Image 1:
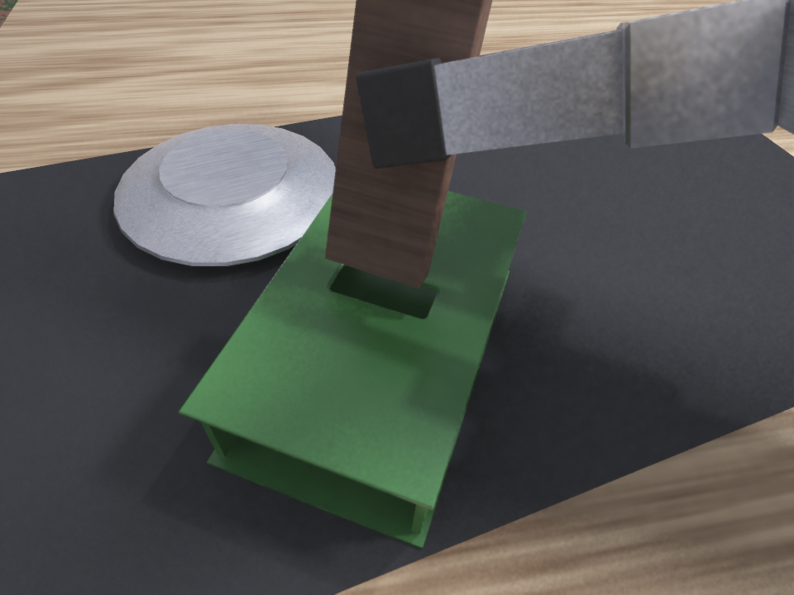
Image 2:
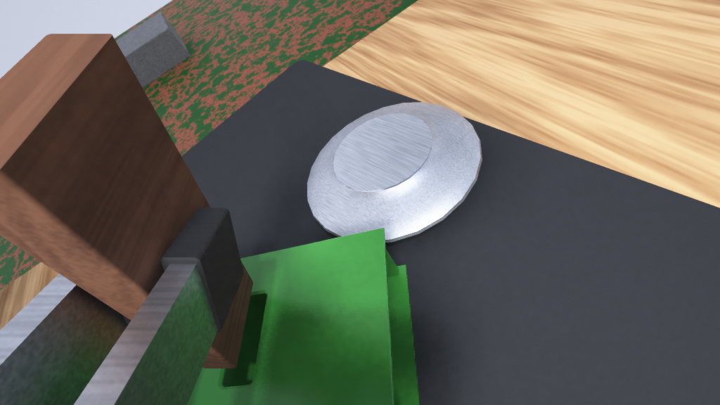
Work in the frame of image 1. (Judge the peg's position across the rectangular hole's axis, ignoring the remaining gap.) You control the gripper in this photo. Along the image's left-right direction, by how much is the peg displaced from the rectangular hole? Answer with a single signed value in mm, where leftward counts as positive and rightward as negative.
+2.3 mm
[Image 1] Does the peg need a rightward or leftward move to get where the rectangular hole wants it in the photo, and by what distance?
Rightward, 2.3 mm
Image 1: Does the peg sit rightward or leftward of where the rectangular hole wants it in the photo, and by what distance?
Leftward, 2.3 mm
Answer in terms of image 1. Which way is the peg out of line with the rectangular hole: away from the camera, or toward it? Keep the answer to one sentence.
It is out of line away from the camera.
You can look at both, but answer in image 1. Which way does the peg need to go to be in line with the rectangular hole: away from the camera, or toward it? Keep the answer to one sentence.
It needs to go toward the camera.
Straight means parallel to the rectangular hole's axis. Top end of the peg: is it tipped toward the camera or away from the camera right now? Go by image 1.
away
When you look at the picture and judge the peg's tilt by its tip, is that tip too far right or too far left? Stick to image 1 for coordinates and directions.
The tip is too far left.
